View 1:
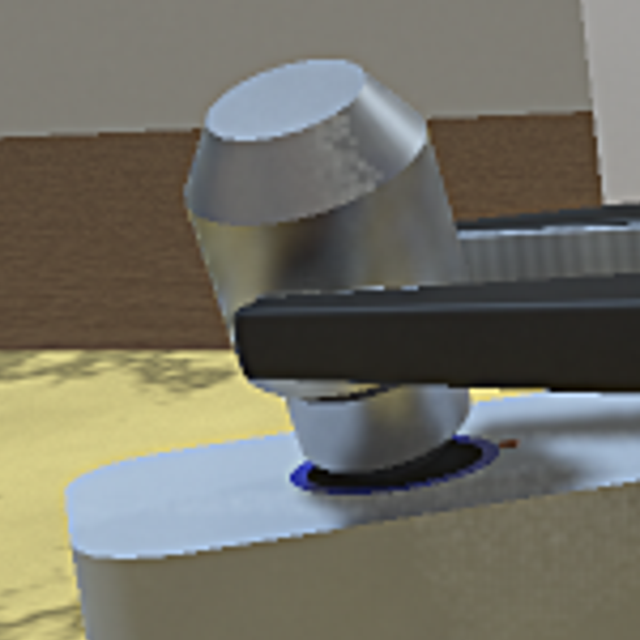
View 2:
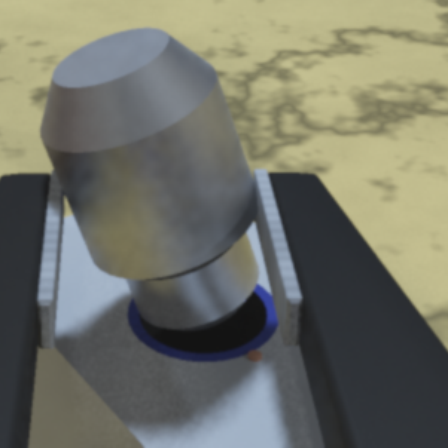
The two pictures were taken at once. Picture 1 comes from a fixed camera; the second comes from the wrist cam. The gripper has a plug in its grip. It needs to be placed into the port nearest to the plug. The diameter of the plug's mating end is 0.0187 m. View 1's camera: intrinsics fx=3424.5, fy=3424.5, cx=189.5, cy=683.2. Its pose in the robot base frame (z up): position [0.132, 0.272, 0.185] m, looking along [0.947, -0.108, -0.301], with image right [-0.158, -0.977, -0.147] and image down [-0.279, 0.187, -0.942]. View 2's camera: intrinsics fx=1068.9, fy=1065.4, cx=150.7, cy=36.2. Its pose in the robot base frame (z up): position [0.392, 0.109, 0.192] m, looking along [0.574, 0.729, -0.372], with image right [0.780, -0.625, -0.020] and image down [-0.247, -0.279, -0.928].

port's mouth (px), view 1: (394, 464)
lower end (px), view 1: (392, 444)
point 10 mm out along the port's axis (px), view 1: (382, 372)
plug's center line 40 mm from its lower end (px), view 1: (288, 108)
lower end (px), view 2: (203, 300)
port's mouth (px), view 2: (203, 312)
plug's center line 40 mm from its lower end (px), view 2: (112, 63)
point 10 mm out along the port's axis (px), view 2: (203, 255)
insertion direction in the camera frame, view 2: [0.02, 0.93, 0.37]
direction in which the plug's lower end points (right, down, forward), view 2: [0.32, 0.88, 0.35]
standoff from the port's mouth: 2.1 mm
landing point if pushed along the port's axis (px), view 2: (203, 312)
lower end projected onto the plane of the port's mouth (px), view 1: (395, 464)
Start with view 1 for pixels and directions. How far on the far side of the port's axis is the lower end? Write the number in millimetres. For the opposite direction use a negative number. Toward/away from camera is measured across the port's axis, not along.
0.0
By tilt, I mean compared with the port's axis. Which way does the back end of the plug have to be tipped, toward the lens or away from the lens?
Away from the lens
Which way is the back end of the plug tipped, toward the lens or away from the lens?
Toward the lens
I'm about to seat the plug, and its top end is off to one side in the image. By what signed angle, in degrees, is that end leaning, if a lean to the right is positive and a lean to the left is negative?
-8.3°
